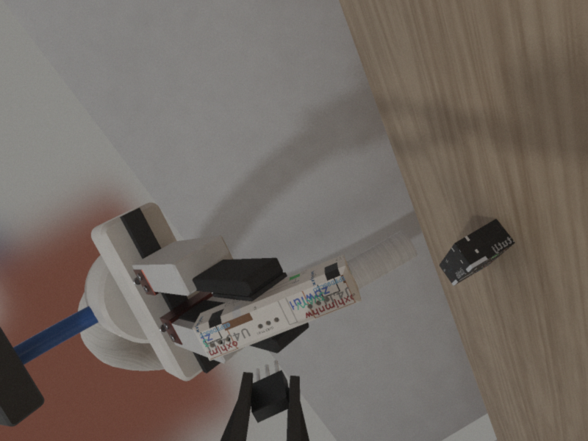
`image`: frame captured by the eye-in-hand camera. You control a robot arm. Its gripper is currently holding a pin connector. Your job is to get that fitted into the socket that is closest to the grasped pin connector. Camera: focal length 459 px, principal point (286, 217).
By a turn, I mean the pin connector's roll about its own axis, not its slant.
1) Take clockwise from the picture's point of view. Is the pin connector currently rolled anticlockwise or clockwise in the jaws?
anticlockwise
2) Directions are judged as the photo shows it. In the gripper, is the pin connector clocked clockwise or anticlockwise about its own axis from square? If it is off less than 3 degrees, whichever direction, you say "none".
anticlockwise
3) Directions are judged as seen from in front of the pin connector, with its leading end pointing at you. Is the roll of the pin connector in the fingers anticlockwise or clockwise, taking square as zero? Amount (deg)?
clockwise, 28 degrees
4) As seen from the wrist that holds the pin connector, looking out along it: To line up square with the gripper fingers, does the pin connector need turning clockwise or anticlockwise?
clockwise
